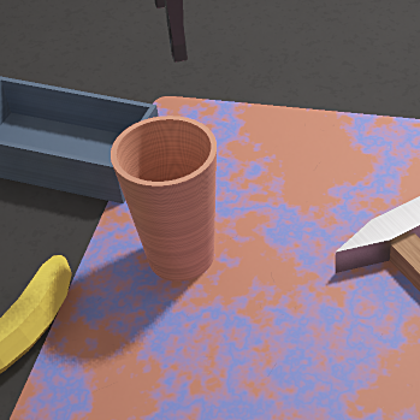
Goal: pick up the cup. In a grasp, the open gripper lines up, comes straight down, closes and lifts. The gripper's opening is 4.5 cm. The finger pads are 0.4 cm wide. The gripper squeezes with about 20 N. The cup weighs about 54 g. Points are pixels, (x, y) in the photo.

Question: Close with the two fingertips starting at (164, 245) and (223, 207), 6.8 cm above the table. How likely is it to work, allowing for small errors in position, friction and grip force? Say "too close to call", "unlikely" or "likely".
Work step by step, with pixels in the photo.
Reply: Way in: clear.
Between the pads: nothing. They close 0.5 cm to the side of it.
Answer: unlikely
